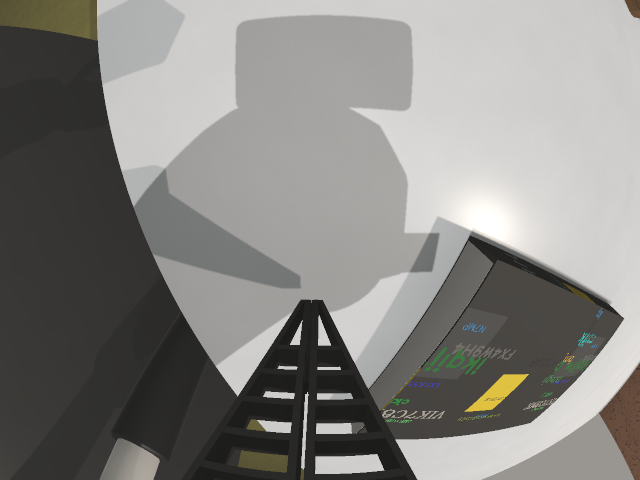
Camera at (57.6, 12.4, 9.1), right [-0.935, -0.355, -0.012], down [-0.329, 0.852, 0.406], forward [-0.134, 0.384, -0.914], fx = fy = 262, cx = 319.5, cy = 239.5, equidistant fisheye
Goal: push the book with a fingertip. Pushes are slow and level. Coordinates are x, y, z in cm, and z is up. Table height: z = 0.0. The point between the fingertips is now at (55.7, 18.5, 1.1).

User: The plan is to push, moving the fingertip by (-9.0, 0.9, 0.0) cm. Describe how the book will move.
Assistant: It slides along with almost no turn.

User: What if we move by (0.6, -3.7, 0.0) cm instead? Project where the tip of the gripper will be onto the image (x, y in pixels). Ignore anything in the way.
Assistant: (333, 213)

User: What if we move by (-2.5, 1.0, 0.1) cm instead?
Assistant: (358, 339)

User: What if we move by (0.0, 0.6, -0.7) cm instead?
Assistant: (307, 306)
